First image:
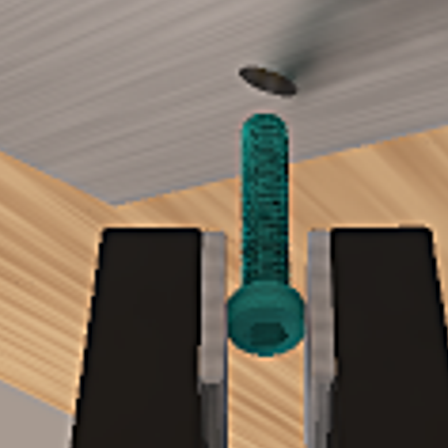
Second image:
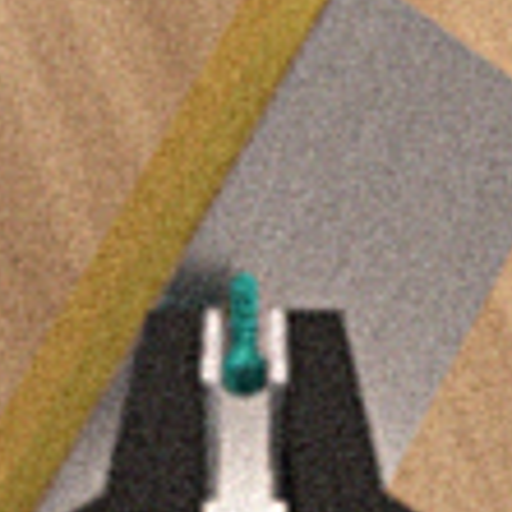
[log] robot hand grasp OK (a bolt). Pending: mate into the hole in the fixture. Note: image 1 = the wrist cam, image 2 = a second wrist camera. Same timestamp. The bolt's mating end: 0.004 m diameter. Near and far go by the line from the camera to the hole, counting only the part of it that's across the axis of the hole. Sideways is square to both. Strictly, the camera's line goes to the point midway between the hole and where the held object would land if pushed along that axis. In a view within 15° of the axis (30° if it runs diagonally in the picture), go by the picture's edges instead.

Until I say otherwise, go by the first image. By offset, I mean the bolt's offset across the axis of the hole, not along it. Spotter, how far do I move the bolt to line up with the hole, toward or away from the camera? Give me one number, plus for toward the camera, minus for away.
+4 mm
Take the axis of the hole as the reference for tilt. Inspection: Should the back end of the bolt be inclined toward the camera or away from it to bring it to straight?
The back end should be inclined 28° away from the camera.
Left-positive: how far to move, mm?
1 mm
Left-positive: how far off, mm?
-1 mm
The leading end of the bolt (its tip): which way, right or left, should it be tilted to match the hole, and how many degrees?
Right, 14°
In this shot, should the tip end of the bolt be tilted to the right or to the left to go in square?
It should be tilted to the right.
